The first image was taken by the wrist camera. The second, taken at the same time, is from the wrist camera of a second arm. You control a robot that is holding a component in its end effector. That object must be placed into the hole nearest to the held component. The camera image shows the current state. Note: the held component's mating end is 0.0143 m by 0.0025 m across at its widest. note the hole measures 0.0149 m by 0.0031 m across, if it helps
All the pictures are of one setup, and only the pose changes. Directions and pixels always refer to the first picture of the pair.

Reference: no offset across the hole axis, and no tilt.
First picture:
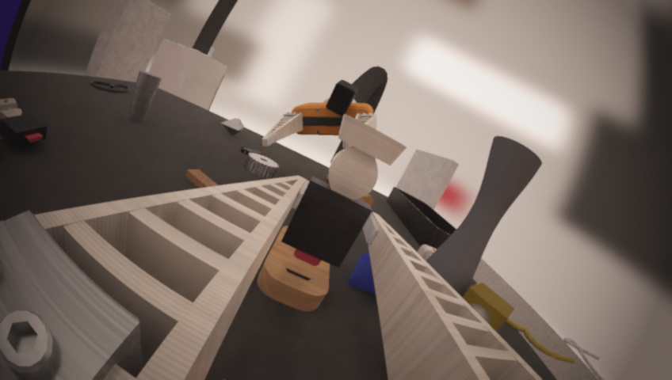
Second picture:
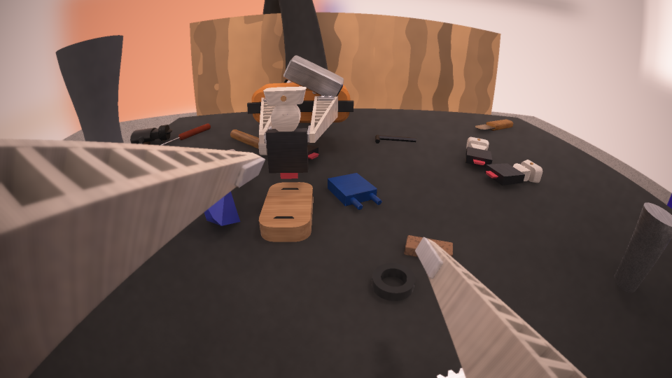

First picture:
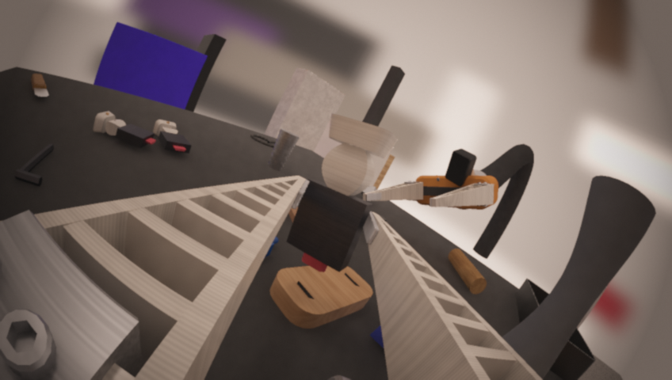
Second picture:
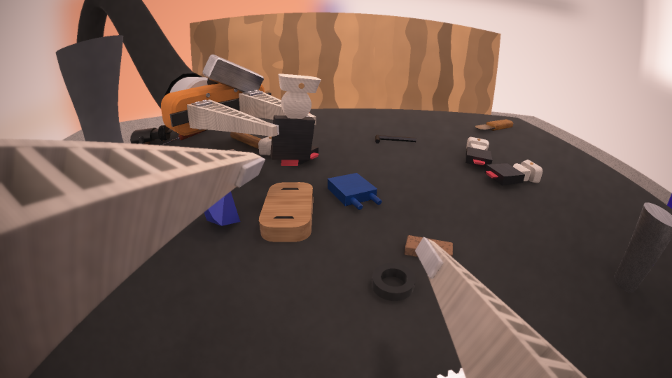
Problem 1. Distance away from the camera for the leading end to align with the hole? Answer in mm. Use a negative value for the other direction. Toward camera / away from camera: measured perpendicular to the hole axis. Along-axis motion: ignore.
4.5
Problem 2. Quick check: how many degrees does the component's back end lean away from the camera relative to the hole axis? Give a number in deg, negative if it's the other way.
4
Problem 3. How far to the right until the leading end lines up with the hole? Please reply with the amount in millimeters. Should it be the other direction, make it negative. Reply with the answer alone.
2.8
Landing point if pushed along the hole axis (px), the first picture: (297, 291)

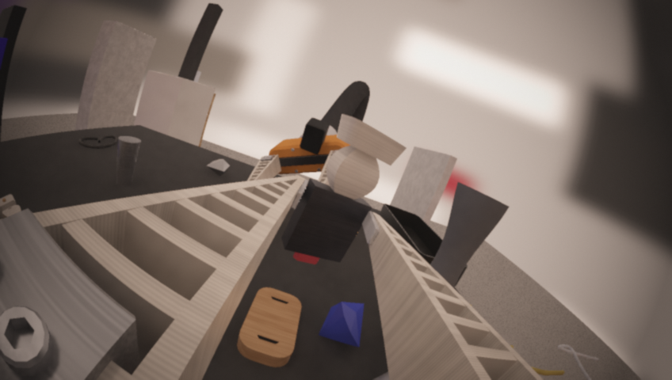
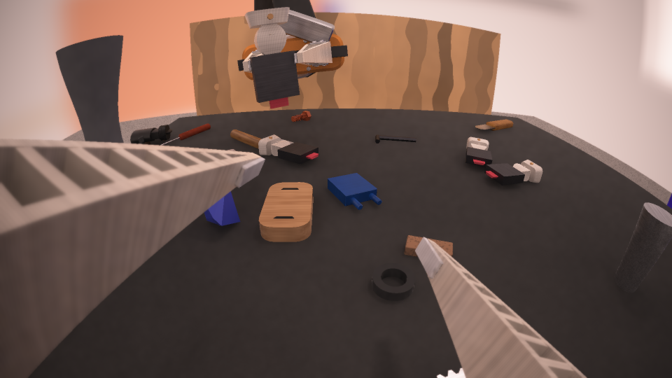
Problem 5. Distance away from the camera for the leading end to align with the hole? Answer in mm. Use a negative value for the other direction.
-0.4
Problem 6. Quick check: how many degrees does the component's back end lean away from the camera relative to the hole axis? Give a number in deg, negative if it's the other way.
0
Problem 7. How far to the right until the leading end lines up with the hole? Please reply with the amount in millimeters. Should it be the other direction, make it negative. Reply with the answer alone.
-4.7
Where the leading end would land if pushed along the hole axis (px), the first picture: (274, 341)
